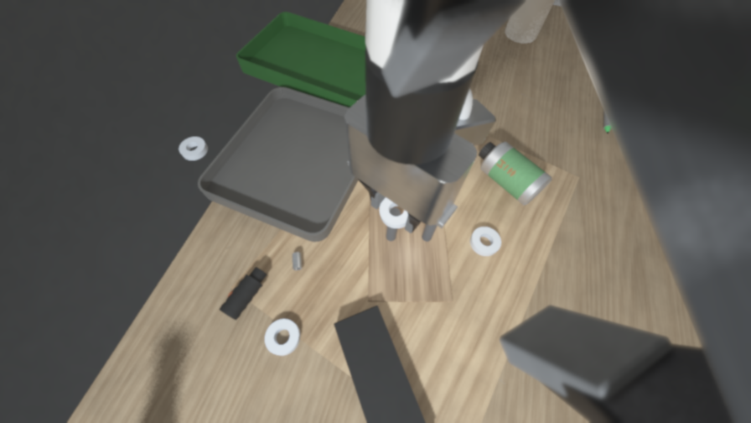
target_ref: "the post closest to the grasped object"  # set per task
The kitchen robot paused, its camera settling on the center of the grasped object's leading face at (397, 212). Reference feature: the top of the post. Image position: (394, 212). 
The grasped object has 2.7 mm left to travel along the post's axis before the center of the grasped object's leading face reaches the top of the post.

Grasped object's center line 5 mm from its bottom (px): (396, 210)
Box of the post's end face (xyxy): [388, 207, 400, 218]
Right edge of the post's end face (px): (400, 213)
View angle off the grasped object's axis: 25 deg
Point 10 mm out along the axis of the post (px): (395, 207)
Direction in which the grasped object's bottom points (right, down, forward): [0.14, 0.41, 0.90]
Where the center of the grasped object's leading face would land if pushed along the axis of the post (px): (396, 214)
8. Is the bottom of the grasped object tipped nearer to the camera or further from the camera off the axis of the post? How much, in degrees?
Further, 4 deg
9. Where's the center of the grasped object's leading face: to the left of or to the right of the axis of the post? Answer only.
Right
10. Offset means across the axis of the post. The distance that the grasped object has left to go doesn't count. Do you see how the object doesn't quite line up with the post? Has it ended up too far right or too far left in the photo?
It's ended up too far right.
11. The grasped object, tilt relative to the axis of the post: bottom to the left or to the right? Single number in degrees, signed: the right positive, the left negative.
8
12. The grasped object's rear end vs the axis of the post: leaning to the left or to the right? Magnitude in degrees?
Left, 8 deg
